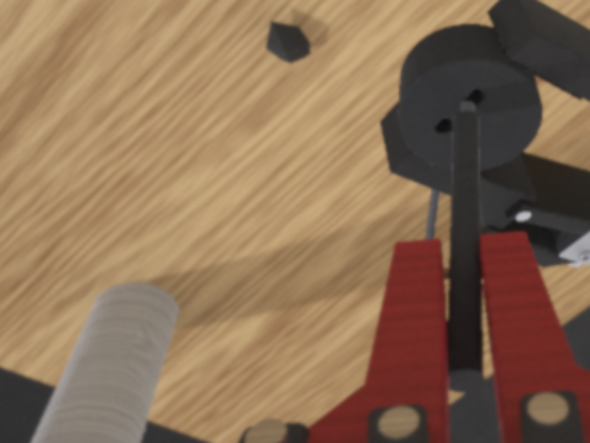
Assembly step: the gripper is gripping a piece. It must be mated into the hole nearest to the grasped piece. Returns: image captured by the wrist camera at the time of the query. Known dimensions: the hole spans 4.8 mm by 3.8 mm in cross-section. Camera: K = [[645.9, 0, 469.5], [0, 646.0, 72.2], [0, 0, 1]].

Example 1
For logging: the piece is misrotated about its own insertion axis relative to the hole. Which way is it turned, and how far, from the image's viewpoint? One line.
counterclockwise 44 degrees

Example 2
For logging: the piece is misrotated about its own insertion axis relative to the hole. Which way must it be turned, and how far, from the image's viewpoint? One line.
clockwise 44 degrees

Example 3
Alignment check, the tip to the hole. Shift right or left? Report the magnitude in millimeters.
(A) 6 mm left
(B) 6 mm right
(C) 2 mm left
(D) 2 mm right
D

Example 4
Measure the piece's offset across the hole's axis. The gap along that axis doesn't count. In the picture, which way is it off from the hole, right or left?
left

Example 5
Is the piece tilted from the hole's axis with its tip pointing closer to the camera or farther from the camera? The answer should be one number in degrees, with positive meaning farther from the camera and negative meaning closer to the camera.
-4

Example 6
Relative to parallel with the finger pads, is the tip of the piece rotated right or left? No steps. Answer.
Right

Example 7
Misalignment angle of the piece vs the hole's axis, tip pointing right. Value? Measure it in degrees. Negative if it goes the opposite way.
4

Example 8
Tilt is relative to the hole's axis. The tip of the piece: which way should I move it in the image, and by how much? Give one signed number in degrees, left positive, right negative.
4°

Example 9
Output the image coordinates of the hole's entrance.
[473, 97]

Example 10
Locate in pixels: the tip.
[466, 107]

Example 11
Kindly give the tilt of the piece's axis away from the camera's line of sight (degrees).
42°

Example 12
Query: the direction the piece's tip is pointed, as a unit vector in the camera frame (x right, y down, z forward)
[0.00, -0.63, 0.77]

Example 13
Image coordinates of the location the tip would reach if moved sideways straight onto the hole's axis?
[474, 100]

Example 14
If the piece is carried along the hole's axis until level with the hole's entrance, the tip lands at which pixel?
[466, 104]
